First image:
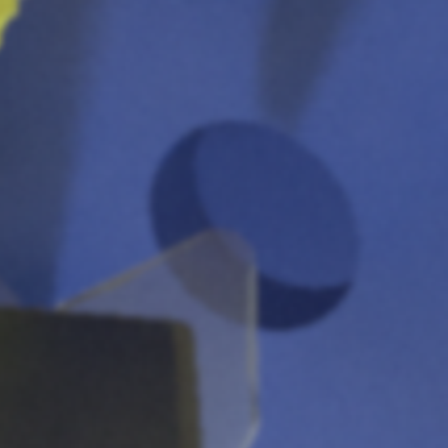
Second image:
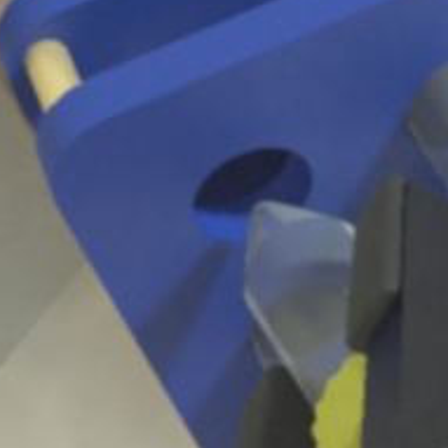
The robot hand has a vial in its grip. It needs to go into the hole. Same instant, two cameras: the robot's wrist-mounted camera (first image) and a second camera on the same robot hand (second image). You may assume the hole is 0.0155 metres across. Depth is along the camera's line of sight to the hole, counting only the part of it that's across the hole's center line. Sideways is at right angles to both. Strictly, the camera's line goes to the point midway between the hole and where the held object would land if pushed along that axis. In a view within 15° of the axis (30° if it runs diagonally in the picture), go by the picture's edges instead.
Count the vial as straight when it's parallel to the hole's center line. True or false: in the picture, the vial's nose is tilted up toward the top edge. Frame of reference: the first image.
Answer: True
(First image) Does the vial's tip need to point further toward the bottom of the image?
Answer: Yes
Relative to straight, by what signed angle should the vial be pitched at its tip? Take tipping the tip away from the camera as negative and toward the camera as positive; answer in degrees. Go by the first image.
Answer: -8°
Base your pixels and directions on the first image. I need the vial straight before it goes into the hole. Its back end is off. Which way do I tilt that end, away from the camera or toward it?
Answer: Toward the camera.
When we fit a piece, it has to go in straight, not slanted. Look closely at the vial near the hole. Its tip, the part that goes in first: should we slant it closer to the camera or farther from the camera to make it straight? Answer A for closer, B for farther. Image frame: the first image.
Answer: B
